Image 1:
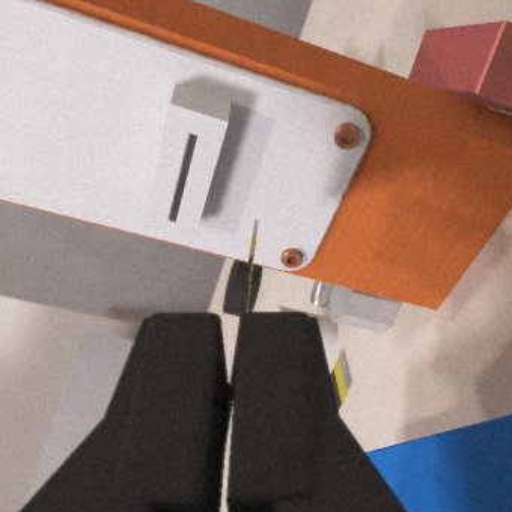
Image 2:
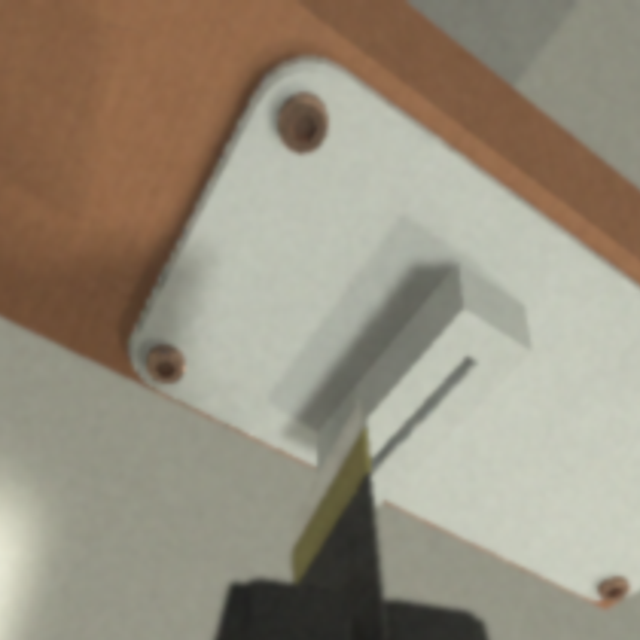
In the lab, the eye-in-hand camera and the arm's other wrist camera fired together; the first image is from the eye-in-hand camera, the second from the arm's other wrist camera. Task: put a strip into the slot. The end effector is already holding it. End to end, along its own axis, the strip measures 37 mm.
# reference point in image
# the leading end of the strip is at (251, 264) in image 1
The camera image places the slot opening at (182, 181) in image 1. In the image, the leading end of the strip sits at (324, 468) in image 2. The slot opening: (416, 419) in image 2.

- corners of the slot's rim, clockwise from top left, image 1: (189, 134), (197, 136), (175, 222), (168, 220)
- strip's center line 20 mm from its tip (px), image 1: (239, 343)
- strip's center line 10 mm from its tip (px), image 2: (329, 537)
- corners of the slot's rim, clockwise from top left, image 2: (466, 357), (476, 363), (372, 472), (363, 468)
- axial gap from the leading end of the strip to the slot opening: 18.8 mm
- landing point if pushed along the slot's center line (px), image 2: (324, 359)
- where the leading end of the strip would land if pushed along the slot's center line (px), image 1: (254, 206)
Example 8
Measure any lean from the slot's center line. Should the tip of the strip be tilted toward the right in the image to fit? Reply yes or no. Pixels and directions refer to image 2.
yes
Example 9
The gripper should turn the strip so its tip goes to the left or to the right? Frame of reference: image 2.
So the tip goes to the right.
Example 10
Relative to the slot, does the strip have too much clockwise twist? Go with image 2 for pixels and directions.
No.
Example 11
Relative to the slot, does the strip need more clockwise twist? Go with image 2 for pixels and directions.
Yes.
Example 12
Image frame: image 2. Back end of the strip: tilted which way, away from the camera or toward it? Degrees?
Away from the camera, 2°
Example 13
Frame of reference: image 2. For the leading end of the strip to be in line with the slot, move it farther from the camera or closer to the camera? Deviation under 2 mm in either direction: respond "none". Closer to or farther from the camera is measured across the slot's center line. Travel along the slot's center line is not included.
farther
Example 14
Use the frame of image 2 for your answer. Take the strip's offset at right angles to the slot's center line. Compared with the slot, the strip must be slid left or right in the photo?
Right
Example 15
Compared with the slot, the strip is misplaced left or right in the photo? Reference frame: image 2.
Left
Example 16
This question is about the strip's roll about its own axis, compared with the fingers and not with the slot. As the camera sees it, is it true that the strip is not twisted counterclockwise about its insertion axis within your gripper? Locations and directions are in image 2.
Yes
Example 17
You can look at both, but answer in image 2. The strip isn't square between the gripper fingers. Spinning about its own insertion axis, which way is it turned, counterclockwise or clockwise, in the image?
clockwise
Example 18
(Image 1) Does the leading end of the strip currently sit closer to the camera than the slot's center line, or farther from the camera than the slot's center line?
farther
